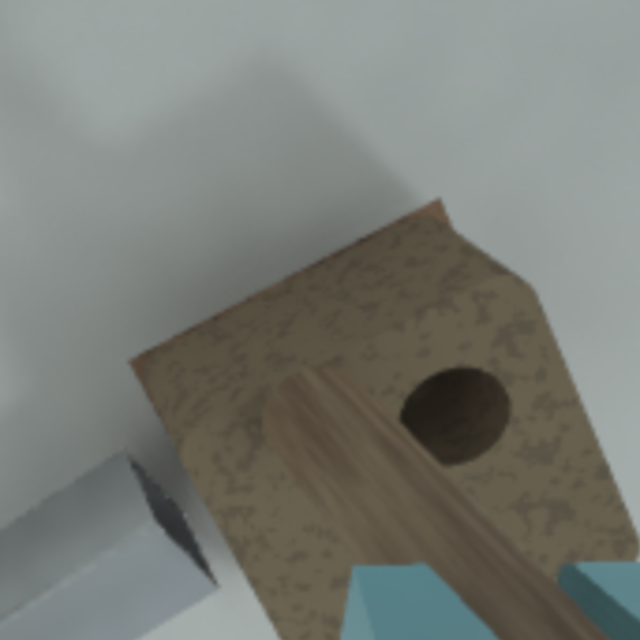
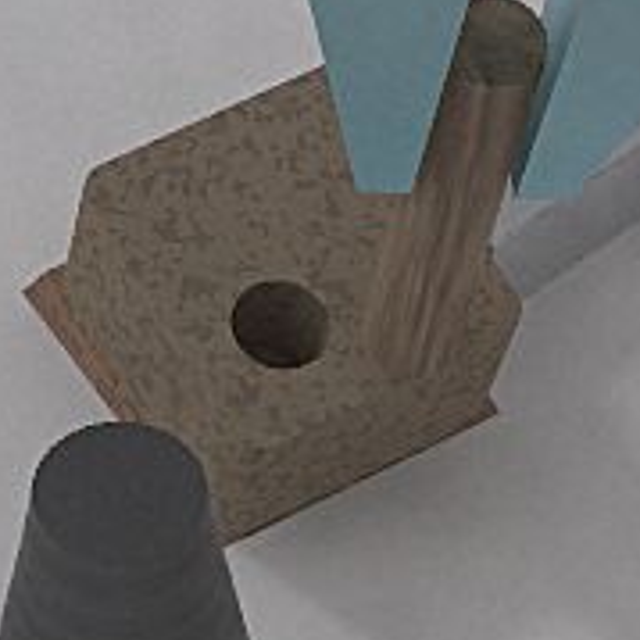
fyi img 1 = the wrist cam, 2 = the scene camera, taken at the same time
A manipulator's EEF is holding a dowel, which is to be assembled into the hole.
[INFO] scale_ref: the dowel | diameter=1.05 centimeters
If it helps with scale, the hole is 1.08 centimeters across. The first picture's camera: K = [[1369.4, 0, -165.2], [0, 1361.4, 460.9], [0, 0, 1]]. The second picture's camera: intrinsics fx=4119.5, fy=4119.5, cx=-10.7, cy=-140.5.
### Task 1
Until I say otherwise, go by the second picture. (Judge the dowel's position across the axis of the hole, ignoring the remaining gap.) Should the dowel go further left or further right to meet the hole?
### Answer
left
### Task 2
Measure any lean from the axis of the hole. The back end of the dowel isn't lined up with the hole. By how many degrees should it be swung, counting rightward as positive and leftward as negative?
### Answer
+2.5°
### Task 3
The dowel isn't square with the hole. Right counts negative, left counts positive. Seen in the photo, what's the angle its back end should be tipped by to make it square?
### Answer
-2.5°
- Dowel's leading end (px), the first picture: (314, 415)
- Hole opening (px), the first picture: (454, 417)
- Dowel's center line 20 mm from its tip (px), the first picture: (390, 505)
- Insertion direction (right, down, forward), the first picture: [0.04, -0.42, 0.91]
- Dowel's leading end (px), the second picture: (411, 333)
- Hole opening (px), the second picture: (280, 324)
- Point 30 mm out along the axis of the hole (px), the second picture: (324, 189)
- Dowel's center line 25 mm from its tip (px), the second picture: (442, 221)
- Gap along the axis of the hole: 1.0 mm
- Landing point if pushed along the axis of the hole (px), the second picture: (409, 338)
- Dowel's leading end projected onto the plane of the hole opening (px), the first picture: (312, 411)
